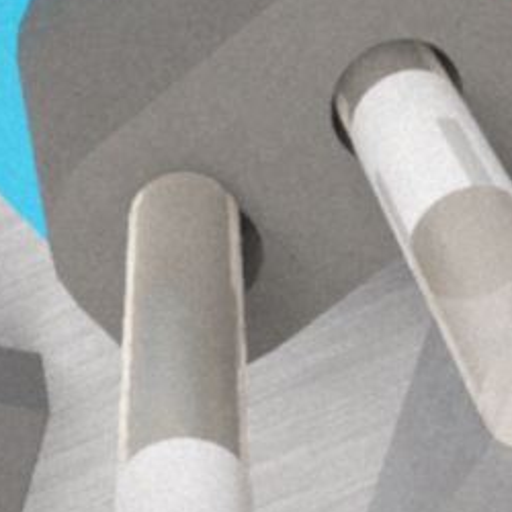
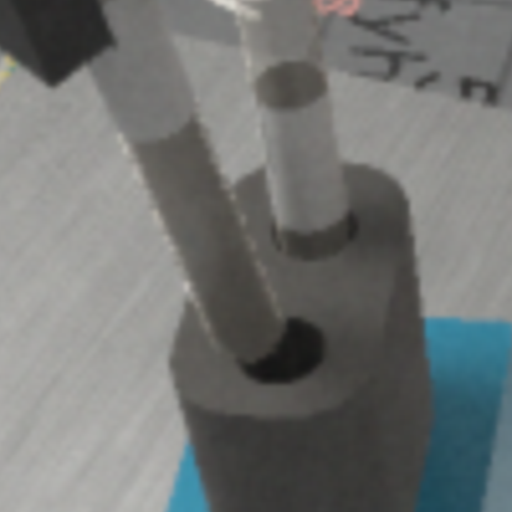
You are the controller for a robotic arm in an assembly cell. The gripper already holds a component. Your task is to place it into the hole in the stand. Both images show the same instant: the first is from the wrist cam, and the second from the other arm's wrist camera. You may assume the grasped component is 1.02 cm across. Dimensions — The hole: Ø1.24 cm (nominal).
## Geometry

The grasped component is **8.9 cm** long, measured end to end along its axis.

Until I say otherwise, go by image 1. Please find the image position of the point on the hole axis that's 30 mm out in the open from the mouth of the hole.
(250, 432)
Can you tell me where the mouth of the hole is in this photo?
(199, 258)
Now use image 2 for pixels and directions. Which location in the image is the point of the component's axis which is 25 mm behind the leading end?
(198, 215)
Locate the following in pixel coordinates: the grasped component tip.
(249, 334)
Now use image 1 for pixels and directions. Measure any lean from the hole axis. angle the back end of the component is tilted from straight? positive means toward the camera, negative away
+2.2°
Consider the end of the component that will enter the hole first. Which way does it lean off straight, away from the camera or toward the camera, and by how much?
Away from the camera, 2.2°
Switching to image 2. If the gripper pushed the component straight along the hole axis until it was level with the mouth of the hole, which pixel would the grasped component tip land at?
(249, 338)
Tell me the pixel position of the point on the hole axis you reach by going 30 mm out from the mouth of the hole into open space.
(247, 187)
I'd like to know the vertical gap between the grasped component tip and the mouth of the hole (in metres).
0.0008
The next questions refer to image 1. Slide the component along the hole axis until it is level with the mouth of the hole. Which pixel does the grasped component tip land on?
(183, 213)
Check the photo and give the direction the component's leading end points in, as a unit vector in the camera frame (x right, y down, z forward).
[0.00, -0.61, 0.79]
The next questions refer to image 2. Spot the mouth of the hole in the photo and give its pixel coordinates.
(280, 350)
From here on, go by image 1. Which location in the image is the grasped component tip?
(184, 217)
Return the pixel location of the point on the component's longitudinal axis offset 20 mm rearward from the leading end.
(184, 327)
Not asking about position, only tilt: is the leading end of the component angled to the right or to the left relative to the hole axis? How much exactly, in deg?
7.6 degrees right
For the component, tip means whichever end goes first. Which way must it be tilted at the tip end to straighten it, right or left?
left
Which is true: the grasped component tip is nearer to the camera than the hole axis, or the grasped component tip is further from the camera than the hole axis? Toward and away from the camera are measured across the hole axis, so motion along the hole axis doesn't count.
Nearer
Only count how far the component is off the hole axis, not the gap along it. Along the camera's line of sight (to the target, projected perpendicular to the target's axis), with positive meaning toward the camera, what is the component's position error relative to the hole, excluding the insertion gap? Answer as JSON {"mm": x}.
{"mm": 5.0}
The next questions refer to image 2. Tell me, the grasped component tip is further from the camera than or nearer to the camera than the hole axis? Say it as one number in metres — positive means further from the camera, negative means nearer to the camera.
0.0034
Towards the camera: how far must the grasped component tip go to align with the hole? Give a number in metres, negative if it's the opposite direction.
0.0034
